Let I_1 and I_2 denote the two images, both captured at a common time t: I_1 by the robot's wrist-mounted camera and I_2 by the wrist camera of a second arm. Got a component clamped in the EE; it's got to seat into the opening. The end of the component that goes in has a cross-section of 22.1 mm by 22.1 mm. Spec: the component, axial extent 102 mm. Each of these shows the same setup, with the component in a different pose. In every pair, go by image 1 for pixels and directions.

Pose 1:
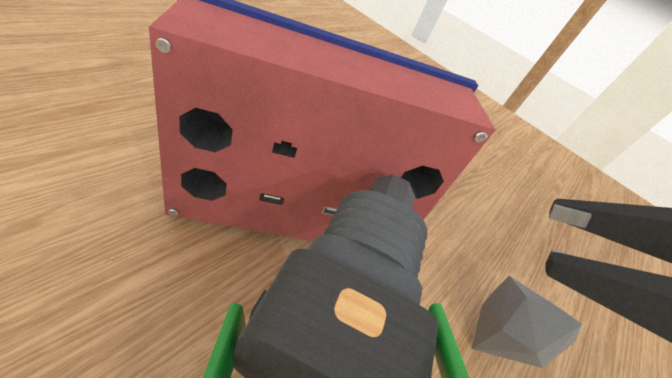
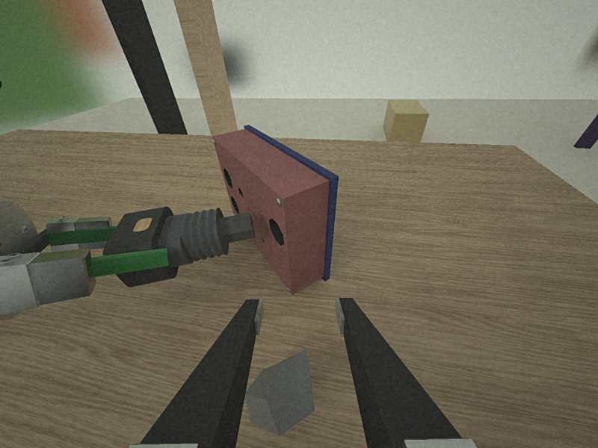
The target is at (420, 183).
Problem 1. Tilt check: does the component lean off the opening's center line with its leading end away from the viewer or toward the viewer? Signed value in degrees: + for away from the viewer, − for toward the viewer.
10.9
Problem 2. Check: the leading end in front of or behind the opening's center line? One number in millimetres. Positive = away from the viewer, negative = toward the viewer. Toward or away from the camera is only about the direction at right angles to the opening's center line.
-12.0
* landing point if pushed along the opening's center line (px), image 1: (389, 174)
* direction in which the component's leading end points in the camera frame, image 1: [0.35, -0.61, 0.71]

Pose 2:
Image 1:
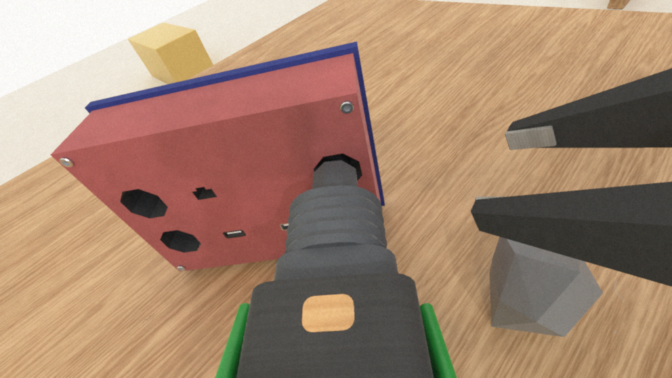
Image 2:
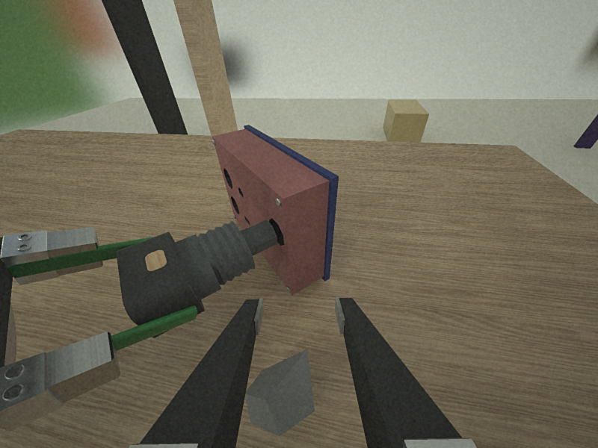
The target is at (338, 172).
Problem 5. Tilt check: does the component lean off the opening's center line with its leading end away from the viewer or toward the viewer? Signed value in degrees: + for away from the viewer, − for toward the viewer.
-0.3
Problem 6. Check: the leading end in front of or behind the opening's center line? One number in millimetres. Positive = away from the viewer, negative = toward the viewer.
-1.7
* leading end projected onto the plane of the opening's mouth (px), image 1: (335, 170)
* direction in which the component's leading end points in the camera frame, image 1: [-0.01, -0.72, 0.70]

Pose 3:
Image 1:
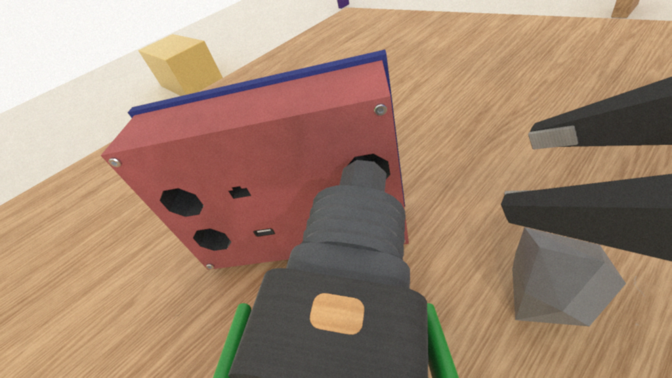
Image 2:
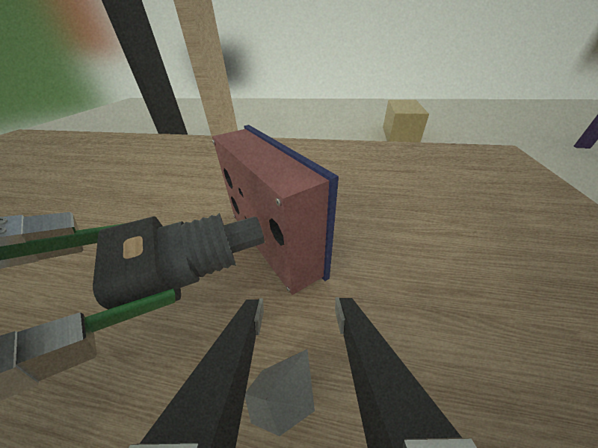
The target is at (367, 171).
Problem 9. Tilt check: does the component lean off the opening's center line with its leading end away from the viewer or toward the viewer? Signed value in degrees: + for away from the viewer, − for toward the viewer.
-1.4
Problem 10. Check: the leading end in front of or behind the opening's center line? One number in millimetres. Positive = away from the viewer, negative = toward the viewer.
-9.5
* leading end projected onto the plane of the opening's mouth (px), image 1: (362, 159)
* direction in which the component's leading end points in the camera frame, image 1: [0.18, -0.72, 0.67]

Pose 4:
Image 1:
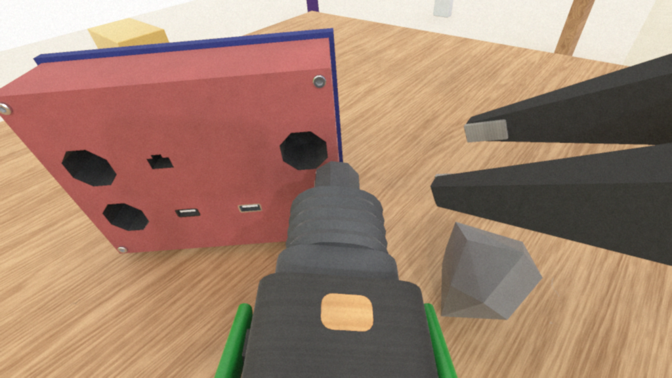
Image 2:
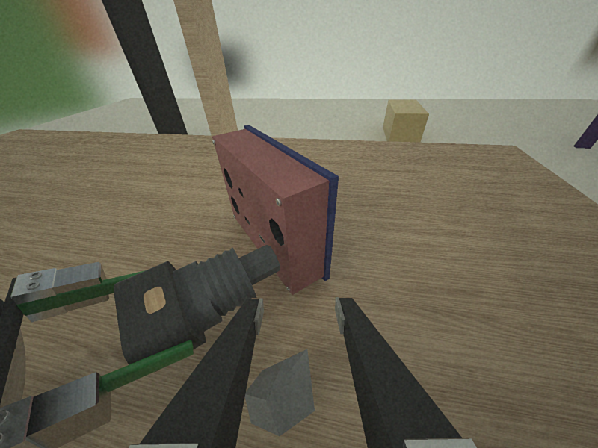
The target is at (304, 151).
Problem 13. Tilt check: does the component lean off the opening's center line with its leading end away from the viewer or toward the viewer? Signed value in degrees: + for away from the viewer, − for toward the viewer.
-3.3
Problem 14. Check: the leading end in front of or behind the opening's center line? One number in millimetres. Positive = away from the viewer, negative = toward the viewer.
7.0
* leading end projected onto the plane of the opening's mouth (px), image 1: (335, 162)
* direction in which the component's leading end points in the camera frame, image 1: [0.00, -0.71, 0.70]
